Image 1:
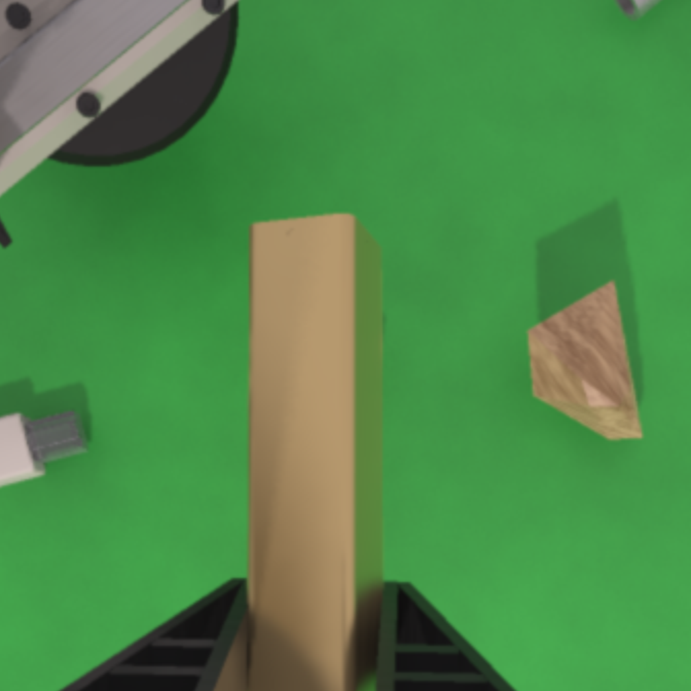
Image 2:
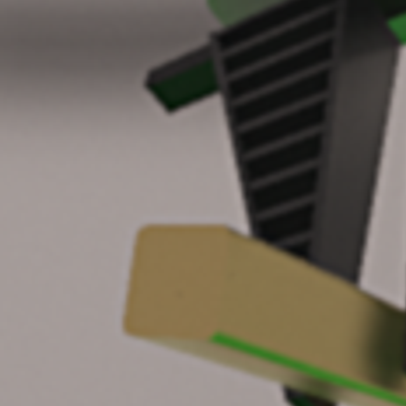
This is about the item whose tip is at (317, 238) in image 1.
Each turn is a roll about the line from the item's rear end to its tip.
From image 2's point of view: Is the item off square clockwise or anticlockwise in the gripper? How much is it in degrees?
16° clockwise
